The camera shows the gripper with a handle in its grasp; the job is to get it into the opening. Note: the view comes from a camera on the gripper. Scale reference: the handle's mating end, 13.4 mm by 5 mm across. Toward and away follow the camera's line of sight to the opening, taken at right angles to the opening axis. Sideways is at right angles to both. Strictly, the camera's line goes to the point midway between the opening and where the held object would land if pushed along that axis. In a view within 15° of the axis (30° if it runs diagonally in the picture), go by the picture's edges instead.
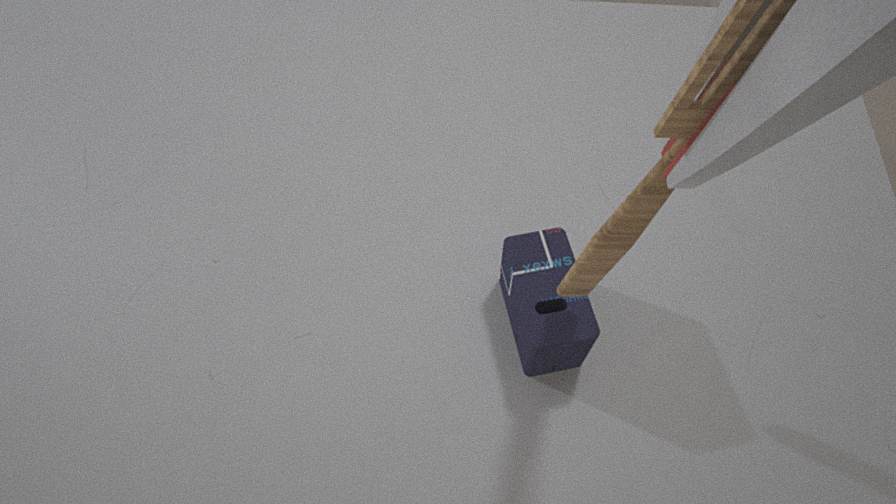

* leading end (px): [570, 293]
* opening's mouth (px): [551, 306]
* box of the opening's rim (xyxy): [534, 297, 567, 314]
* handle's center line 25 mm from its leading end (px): [584, 275]
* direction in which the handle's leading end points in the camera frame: [0.00, 0.33, 0.94]
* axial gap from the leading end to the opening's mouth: 11 mm
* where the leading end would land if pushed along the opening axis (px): [566, 303]
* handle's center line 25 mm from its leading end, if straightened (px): [581, 265]
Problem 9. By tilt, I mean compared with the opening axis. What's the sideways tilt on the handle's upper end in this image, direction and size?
Right, 5°
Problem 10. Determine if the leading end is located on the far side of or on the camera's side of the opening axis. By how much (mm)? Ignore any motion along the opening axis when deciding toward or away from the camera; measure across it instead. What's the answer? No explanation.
4 mm to the far side
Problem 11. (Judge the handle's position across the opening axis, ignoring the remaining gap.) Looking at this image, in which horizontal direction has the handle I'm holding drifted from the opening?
To the right.
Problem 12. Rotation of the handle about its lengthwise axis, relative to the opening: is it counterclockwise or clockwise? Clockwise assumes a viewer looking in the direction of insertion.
clockwise
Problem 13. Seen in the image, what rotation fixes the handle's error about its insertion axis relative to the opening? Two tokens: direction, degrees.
anticlockwise 11
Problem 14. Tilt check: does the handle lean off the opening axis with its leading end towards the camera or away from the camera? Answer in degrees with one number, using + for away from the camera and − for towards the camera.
8
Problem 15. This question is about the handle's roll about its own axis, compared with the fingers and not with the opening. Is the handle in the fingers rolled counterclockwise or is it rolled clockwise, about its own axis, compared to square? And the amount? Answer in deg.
0 degrees
